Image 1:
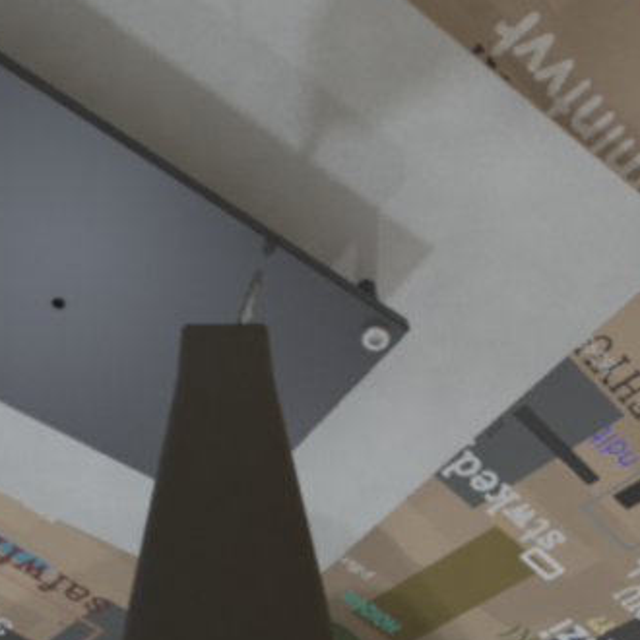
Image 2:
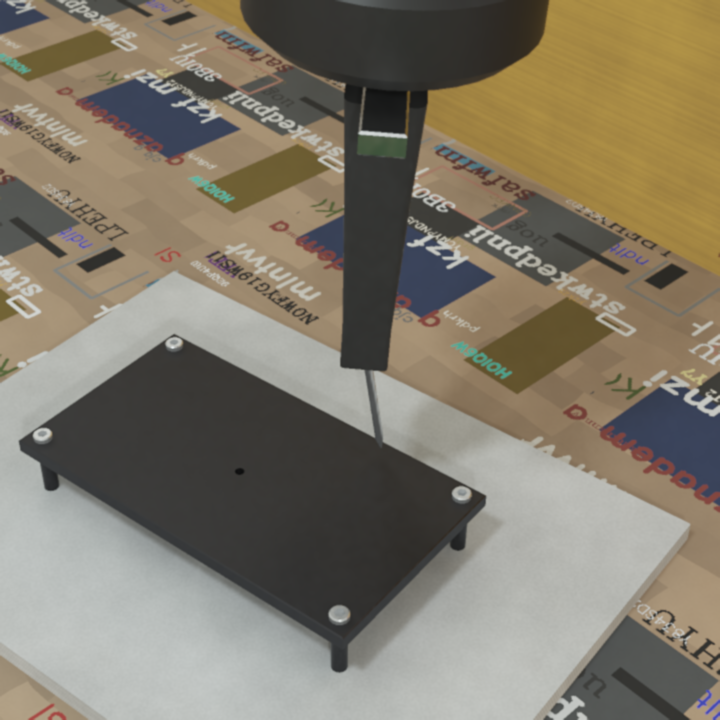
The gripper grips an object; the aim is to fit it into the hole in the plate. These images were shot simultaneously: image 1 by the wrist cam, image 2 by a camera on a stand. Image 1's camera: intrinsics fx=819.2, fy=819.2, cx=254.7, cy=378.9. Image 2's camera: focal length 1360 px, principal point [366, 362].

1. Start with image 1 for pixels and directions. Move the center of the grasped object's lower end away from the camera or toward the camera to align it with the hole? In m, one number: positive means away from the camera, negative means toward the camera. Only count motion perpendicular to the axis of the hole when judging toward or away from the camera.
0.0212
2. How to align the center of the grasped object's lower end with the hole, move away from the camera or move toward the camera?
Away
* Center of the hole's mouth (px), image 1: [58, 303]
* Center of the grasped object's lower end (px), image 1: [260, 268]
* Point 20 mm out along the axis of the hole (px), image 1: [36, 355]
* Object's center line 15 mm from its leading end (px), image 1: [249, 305]
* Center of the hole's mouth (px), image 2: [239, 471]
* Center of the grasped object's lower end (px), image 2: [380, 447]
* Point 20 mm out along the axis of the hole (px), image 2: [236, 422]
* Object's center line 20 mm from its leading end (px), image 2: [373, 398]
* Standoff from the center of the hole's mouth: 0.0028 m
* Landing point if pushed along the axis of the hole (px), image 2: [380, 454]
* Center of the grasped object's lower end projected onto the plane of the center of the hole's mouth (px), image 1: [260, 262]
